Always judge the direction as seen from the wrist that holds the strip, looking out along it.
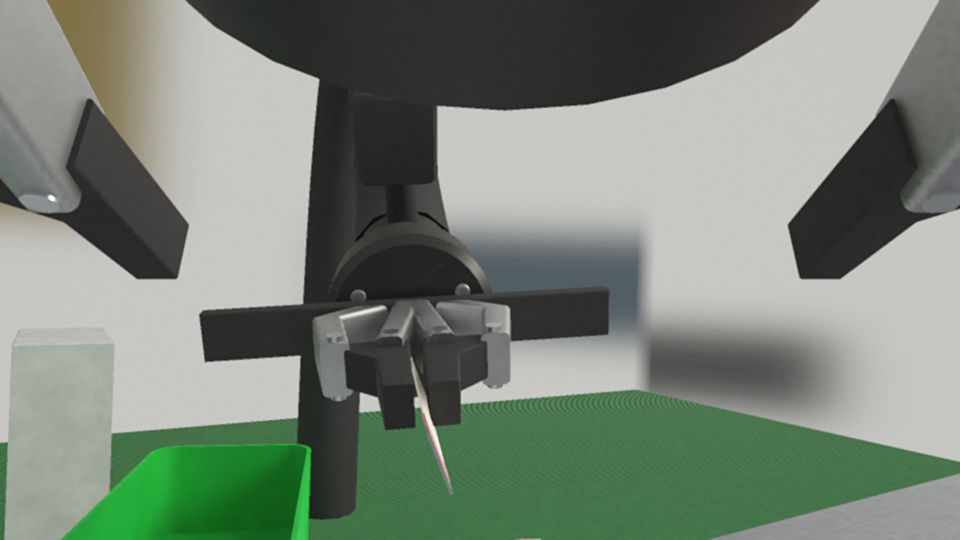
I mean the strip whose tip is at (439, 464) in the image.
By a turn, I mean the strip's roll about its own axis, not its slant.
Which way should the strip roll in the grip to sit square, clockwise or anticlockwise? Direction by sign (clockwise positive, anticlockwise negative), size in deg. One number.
-17
